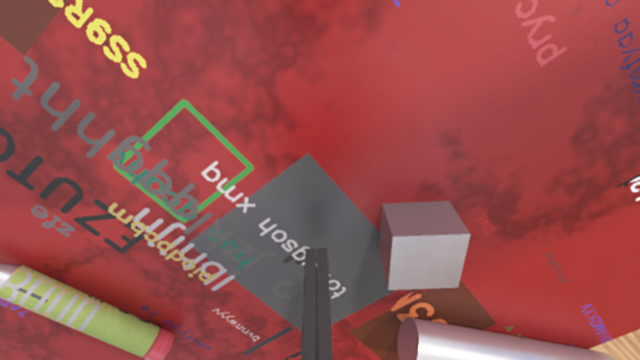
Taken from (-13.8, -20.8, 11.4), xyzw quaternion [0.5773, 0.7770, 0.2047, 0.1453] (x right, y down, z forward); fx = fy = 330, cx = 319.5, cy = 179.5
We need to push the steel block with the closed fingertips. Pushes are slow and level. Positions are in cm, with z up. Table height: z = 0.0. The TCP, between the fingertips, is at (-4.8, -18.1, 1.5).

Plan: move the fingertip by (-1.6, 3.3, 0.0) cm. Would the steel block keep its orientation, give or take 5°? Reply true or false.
true

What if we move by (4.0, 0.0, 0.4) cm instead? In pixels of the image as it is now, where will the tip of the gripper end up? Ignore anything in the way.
(291, 334)
